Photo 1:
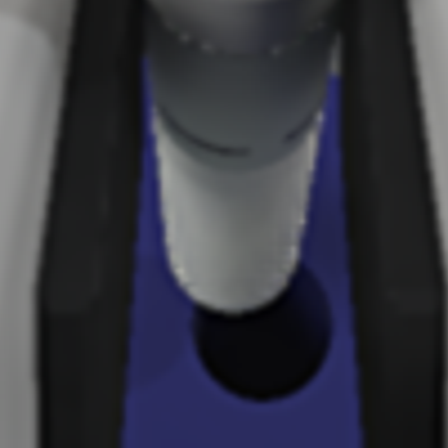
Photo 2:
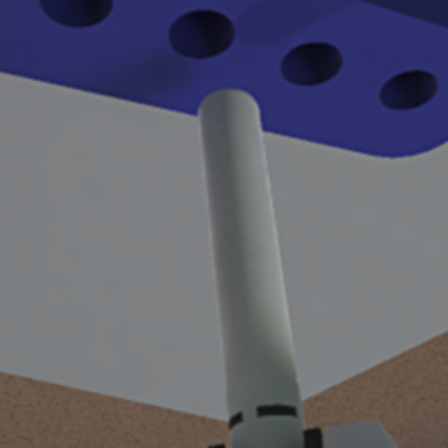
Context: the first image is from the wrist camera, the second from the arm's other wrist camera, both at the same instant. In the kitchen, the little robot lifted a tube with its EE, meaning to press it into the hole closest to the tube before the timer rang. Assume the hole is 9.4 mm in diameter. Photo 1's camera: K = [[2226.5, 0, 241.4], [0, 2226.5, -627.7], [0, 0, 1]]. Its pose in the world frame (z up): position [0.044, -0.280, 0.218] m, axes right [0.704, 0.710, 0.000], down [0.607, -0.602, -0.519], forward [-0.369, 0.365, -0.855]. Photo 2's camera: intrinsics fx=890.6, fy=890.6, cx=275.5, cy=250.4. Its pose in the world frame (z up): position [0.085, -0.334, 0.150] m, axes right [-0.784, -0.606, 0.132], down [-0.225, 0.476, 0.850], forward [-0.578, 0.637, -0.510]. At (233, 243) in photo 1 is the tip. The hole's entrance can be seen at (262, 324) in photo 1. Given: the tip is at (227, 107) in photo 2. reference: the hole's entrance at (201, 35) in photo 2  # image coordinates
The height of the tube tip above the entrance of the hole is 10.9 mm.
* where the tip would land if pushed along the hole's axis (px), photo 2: (219, 48)
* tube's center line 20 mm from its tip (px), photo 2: (242, 231)
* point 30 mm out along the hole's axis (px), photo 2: (223, 214)
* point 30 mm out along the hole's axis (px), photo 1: (266, 240)
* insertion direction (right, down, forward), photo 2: [-0.13, -0.85, 0.51]
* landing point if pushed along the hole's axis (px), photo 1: (233, 273)
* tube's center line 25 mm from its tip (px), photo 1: (236, 155)
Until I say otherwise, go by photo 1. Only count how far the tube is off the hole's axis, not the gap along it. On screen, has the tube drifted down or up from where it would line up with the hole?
Up
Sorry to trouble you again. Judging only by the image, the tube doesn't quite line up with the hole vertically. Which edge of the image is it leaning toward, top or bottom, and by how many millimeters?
Top, 3.2 mm
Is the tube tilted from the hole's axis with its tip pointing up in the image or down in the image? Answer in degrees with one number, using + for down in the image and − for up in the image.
0
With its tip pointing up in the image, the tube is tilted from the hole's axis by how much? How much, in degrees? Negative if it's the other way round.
0
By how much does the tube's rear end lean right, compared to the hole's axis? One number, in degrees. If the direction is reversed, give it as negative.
1
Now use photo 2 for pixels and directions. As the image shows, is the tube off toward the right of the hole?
Yes
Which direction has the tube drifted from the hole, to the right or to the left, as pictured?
It has drifted to the right.
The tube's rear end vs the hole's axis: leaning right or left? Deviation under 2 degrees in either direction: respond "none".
none
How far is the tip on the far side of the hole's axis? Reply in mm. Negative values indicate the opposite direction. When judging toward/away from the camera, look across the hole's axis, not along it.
3.0
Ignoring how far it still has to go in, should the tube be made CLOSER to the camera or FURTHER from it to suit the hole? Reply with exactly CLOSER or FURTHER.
CLOSER
